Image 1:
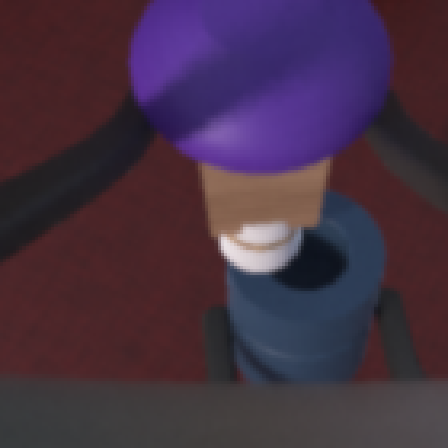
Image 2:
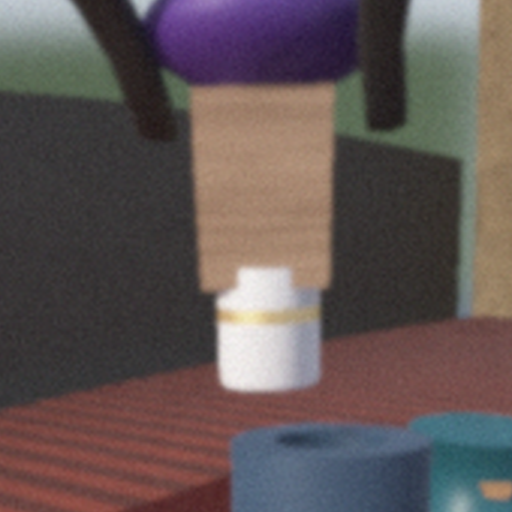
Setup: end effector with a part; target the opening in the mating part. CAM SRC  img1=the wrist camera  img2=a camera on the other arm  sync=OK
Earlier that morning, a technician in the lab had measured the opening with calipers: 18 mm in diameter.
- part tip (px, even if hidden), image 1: (259, 237)
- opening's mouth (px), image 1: (306, 251)
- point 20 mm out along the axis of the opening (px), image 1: (310, 196)
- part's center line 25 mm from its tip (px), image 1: (260, 171)
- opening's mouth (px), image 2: (331, 438)
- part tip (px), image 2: (270, 381)
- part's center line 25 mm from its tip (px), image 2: (267, 225)
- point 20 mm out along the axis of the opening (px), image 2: (331, 315)
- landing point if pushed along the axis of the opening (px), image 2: (271, 439)
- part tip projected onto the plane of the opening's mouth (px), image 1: (259, 262)

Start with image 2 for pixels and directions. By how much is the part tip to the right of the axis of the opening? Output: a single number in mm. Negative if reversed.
-9.8

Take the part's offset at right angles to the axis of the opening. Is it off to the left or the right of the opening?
left

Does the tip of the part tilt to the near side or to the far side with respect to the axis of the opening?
far side

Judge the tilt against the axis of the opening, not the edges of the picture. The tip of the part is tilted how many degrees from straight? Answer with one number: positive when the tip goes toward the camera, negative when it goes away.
-4°
